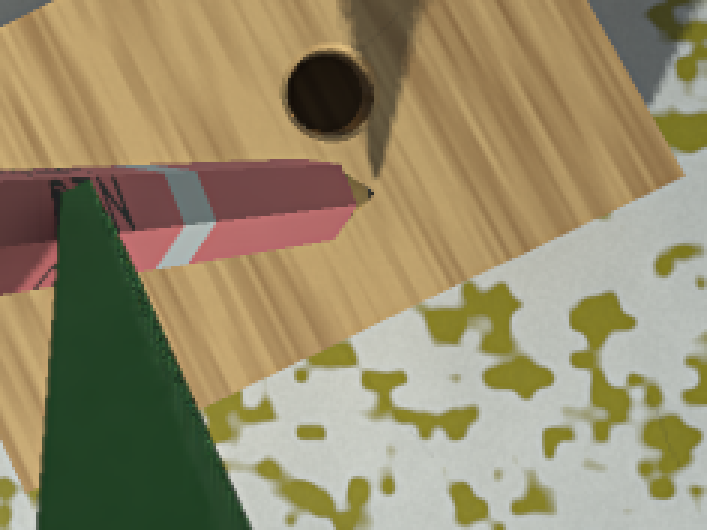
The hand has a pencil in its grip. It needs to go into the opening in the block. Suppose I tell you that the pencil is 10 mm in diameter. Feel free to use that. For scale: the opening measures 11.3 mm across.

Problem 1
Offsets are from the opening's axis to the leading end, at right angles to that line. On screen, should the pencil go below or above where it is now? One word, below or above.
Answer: above
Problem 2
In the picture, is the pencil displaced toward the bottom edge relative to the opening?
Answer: Yes
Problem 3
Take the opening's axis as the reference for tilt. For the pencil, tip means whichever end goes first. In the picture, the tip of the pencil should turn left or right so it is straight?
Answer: left
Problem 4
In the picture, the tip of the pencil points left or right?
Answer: right
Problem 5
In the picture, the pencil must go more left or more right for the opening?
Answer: More left
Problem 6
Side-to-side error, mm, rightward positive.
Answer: 5 mm
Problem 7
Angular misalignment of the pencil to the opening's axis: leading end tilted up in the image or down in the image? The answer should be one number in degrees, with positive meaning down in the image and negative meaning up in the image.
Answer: 1
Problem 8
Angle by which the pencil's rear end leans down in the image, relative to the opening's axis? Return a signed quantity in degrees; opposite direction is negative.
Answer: -1
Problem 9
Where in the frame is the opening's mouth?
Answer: (330, 92)
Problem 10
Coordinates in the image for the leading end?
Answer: (370, 193)
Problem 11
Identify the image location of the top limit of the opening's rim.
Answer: (329, 48)
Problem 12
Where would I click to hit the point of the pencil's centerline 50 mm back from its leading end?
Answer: (217, 208)
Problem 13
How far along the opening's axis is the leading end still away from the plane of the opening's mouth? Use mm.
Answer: Unclear when looking along the axis: about 0 to 11 mm. A side view would help.
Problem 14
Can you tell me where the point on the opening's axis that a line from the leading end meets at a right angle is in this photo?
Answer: (330, 92)
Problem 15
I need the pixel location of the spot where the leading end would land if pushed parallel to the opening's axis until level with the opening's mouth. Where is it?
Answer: (369, 192)
